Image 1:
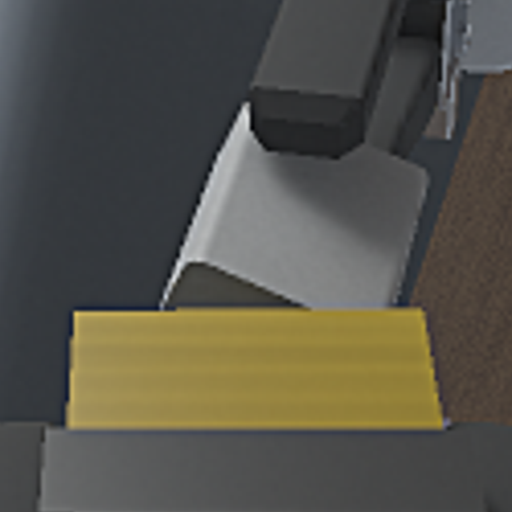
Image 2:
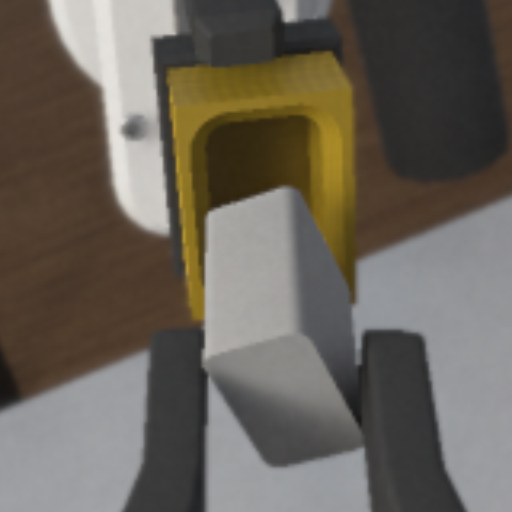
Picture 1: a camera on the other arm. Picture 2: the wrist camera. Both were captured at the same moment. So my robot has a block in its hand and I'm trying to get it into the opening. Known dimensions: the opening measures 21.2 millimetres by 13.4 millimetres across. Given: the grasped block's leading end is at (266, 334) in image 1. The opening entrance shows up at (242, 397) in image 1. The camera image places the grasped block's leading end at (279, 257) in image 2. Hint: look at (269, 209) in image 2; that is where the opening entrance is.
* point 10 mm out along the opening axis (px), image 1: (238, 317)
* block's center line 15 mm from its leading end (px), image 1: (304, 217)
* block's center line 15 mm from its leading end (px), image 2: (284, 355)
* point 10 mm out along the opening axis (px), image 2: (280, 246)
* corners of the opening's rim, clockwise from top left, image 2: (204, 130), (324, 118), (329, 283), (217, 294)
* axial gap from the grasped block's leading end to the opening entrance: 7.9 mm
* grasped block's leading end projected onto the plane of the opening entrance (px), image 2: (270, 227)
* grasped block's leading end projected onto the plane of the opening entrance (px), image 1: (271, 397)
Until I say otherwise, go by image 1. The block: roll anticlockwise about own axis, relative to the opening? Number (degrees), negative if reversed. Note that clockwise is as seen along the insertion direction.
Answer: 19.8
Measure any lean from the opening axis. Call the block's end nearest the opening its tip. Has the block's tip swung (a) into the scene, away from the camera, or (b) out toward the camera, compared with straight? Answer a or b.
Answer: a
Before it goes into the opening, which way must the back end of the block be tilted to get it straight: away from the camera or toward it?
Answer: The back end must be tilted 5.3° away from the camera.
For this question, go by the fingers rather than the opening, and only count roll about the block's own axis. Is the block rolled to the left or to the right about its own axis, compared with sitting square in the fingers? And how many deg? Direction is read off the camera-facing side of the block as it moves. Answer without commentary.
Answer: 22.8° right
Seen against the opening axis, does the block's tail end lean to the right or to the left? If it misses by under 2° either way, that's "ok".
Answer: right
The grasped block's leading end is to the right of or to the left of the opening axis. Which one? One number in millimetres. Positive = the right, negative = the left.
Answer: 2.3
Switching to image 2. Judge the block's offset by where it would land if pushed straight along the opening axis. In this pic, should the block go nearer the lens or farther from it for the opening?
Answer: Nearer
